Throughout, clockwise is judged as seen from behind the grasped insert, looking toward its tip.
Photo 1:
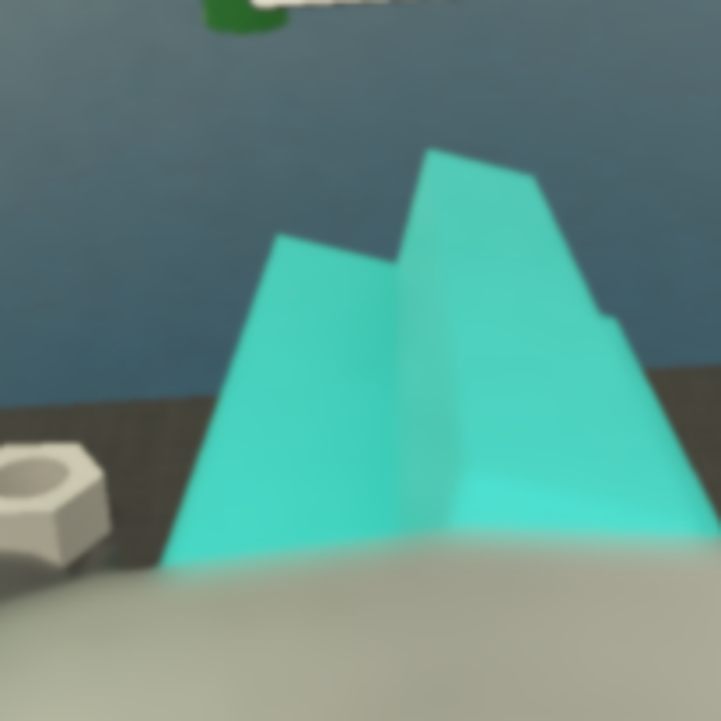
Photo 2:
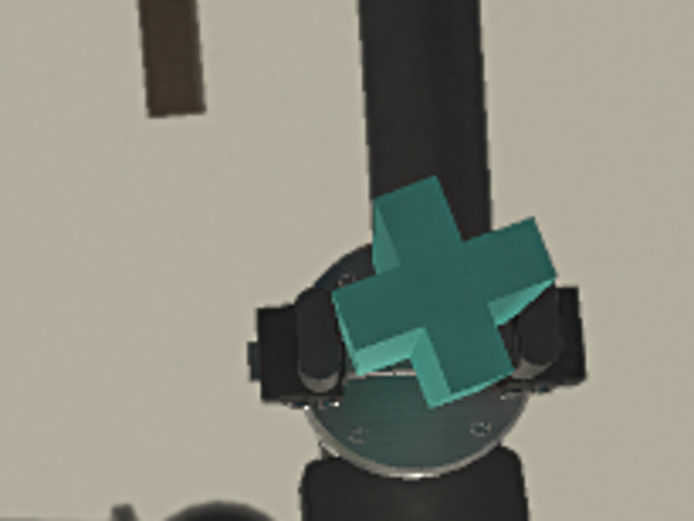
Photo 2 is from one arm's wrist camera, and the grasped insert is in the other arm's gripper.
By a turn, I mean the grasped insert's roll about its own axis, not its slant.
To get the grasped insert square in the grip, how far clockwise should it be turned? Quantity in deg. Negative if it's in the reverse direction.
-17

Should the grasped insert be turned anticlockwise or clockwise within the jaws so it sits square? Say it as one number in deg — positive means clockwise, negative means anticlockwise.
-17
